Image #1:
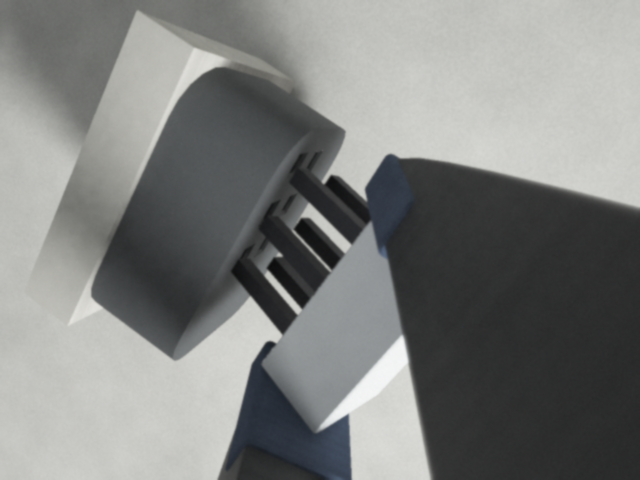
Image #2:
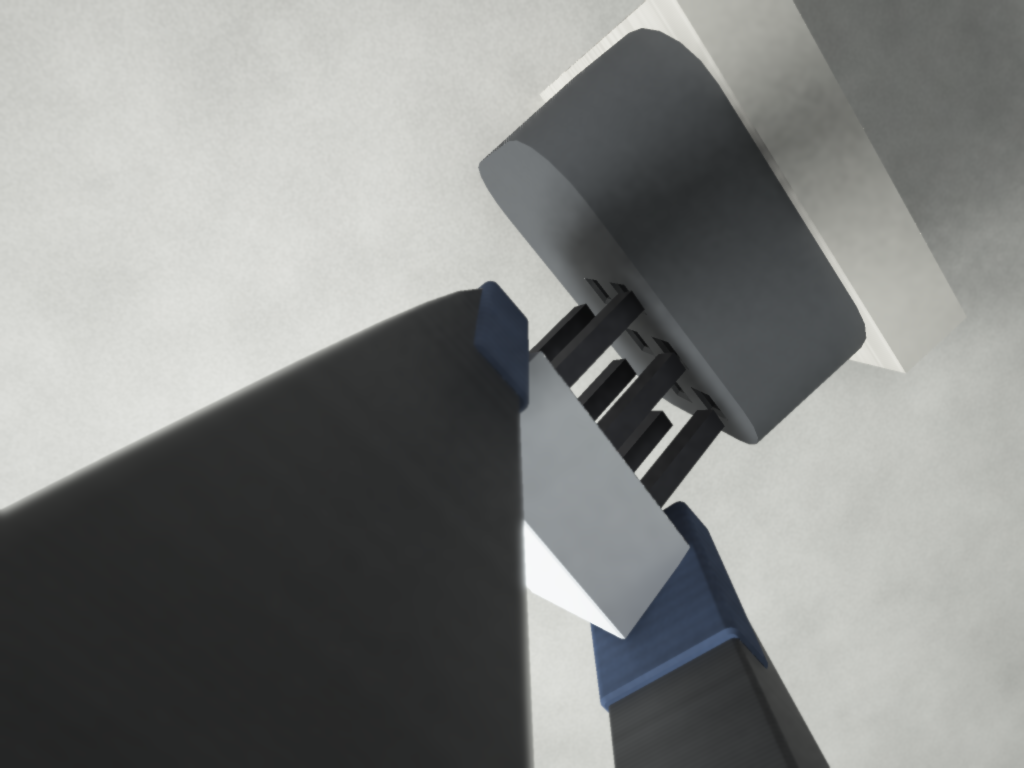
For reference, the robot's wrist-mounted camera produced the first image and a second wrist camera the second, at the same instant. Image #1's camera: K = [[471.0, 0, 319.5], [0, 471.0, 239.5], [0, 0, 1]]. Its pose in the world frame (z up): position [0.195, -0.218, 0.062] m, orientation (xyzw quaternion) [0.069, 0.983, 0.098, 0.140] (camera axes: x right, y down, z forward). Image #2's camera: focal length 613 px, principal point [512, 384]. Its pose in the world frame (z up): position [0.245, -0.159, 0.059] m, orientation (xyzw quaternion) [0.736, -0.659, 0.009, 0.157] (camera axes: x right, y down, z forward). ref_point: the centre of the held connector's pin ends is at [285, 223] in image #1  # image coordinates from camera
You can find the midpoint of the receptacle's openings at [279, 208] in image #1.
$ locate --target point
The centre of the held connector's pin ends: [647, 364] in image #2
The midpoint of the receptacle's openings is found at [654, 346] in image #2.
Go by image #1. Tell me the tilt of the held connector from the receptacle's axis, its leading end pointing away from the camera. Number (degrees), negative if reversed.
19

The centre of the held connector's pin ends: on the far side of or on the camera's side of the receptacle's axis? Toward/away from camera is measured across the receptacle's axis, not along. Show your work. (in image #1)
Image #1: leading end at [285, 223], receptacle at [279, 208]
Image #2: leading end at [647, 364], receptacle at [654, 346]
Let g be the gap along the axis, d the offset away from image #1's camera, and s the offset downward in image #1
s ≈ 1.8 mm
In image #1 it looks 2.9 mm out along the axis: 0.98 g + 0.21 d = 2.9
In image #2 it looks 1.4 mm across the axis (down is positive): -0.69 d - 0.73 s = 1.4
Solving: g = 3.8 mm, d = -3.9 mm
Final answer: camera's side

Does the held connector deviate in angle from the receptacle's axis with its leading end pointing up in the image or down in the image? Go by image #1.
up

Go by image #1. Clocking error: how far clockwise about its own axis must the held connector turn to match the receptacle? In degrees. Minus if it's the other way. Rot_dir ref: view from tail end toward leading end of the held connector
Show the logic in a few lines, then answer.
Across its leading end, its midline runs from [254, 269] to [320, 172]
Matched to the receptacle, that would run from [253, 269] to [321, 172]
So it's rolled about 2° counterclockwise
Final answer: 2

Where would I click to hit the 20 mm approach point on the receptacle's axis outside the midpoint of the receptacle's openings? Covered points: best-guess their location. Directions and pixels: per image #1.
[351, 258]

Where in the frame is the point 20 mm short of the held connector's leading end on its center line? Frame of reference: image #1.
[345, 286]

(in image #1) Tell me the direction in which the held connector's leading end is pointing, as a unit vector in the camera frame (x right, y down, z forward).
[-0.63, -0.66, 0.41]

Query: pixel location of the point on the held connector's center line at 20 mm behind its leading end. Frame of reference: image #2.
[573, 447]

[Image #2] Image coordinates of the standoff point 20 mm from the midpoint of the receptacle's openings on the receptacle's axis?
[569, 424]

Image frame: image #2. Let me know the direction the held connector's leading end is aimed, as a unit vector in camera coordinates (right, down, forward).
[0.66, -0.65, 0.38]

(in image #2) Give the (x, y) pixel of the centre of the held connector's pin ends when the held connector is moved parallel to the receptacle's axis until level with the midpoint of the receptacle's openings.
[664, 349]

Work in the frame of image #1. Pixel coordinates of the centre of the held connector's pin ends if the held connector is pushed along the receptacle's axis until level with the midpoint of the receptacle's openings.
[271, 213]

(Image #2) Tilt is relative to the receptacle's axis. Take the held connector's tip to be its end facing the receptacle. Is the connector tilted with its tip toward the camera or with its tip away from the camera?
It's tilted 21° with its tip away from the camera.

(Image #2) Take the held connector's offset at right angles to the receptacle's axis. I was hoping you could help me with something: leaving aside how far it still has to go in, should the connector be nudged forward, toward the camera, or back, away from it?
back

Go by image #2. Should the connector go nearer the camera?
No
